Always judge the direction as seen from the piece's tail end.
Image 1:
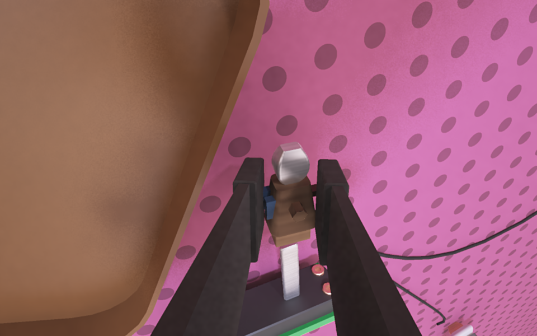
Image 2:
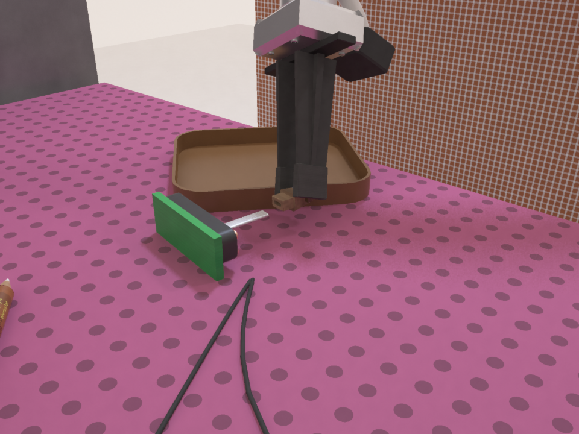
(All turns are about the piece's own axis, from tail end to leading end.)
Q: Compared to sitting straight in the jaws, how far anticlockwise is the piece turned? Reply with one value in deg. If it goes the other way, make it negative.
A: 20
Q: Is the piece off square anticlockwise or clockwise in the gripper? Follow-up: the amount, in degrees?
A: 20 degrees anticlockwise
